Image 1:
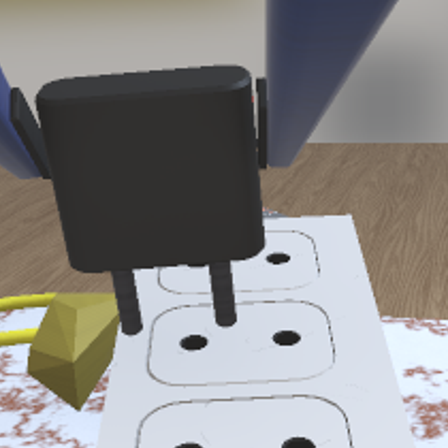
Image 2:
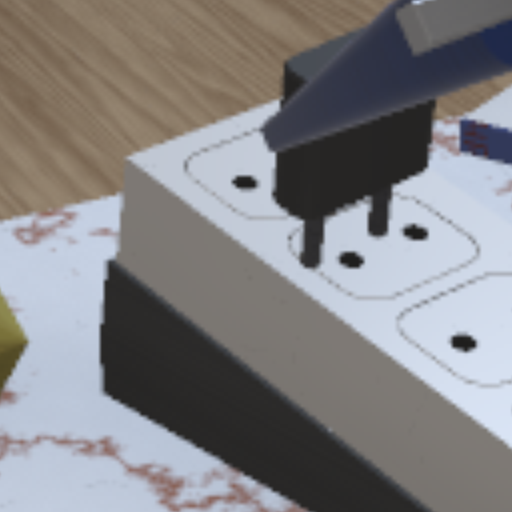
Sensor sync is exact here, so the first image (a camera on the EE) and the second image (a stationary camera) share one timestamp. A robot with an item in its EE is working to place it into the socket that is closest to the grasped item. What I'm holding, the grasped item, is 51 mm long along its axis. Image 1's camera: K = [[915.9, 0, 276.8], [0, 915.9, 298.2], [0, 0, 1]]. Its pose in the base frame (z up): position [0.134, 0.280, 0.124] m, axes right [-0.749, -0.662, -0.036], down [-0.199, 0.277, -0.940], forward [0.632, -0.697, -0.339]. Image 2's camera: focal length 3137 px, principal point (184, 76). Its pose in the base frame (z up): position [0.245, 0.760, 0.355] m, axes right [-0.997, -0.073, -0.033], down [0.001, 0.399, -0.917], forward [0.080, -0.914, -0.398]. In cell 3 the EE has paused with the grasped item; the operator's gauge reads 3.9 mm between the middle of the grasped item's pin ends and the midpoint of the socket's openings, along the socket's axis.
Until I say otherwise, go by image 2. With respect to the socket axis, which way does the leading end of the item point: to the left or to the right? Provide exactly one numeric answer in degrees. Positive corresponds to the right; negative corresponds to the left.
+2
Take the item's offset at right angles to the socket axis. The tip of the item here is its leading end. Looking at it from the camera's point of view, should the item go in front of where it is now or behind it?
behind
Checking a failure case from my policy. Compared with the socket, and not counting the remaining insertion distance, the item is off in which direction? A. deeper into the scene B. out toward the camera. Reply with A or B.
B
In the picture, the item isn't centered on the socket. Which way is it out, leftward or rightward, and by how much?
Leftward, 8.2 mm
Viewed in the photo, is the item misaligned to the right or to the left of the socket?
Left
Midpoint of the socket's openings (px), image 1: (240, 340)
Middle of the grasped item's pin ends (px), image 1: (179, 327)
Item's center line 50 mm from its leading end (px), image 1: (143, 85)
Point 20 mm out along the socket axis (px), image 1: (235, 253)
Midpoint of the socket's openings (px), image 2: (383, 246)
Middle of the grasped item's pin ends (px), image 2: (344, 248)
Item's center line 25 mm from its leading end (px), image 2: (354, 151)
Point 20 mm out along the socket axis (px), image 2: (395, 168)
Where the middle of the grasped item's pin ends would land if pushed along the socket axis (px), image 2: (341, 263)
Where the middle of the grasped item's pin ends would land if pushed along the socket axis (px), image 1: (181, 343)
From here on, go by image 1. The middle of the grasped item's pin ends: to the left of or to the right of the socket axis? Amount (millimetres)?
Left, 12.1 mm
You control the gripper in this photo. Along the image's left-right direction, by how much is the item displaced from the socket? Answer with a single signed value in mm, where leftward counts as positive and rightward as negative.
+12.1 mm
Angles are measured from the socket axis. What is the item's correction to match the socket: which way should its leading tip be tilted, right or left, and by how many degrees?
Left, 2 degrees
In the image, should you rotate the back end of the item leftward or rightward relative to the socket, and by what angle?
Rightward, 2°
